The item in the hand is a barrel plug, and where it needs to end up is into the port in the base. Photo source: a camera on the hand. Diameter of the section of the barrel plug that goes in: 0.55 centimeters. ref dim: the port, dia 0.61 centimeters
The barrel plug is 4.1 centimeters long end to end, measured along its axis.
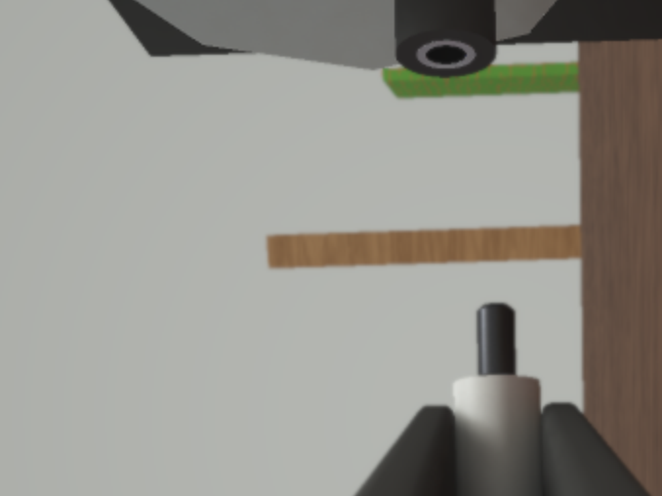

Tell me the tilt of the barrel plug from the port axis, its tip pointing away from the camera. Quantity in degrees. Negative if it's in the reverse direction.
1
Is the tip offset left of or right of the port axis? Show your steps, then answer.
Tip at [495, 305], port at [446, 54]
Gap along the axis ≈ 38.7 mm
Pushed straight in, it lands at [487, 46]
Its miss has a component of 41.7 px right
Scale that way ≈ 6.78 px/mm
Offset = 41.7 / 6.78 = 6.2 mm
So: Right
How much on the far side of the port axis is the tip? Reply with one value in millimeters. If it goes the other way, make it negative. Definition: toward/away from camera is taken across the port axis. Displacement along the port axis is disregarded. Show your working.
Tip at [495, 305], port at [446, 54]
Gap along the axis ≈ 38.7 mm
Pushed straight in, it lands at [487, 46]
Its miss has a component of 7.4 px towards the camera
Scale that way ≈ 3.25 px/mm
Offset = 7.4 / 3.25 = 2.3 mm
So: -2.3
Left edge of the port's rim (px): [425, 55]
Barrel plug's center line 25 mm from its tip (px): [499, 481]
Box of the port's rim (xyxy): [425, 44, 466, 64]
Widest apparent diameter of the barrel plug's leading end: 27 px
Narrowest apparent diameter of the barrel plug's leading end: 6 px
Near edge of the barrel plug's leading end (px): [495, 302]
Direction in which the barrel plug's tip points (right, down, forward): [-0.02, -0.99, 0.13]
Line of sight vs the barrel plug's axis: 76°
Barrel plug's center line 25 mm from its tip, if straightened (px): [501, 482]
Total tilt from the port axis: 1°
